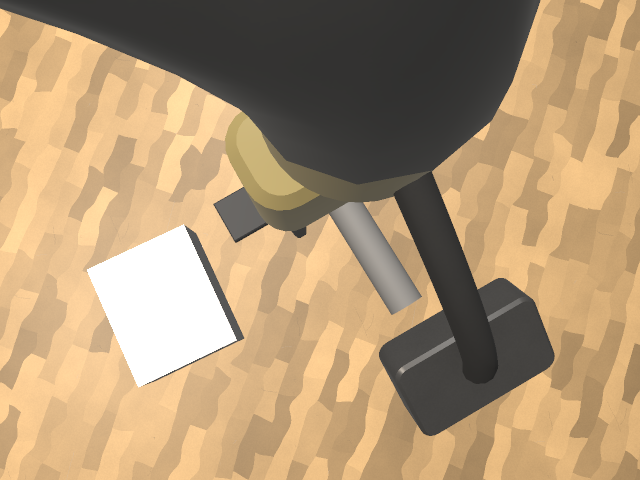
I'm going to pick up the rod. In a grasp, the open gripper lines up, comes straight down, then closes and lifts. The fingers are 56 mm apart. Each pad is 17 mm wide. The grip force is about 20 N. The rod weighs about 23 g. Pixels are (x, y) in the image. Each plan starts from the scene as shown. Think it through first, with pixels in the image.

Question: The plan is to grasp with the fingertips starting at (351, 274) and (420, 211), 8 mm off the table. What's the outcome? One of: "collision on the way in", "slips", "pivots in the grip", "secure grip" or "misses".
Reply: Way in: clear.
The fingers overlap it by 12 mm from their tips.
Width at the pads: 20 mm
Once gripped, the pads press on it head-on.
Weight: about 23 g
Center of mass: (372, 250), 2 mm horizontally from the middle of where it's gripped
The pads can hold that.
Answer: secure grip

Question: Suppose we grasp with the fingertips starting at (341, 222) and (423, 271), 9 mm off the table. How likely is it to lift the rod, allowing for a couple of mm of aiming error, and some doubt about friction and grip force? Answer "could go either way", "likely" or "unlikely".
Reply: Way in: a finger hits the rod at (347, 209).
Answer: unlikely

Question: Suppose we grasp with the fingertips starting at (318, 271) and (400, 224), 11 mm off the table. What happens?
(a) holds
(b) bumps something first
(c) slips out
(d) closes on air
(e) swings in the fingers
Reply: Way in: clear.
The fingers overlap it by 10 mm from their tips.
Width at the pads: 20 mm
Once gripped, the pads press on it head-on.
Weight: about 23 g
Center of mass: (372, 250), 5 mm horizontally from the middle of where it's gripped
The pads can hold that.
Answer: a
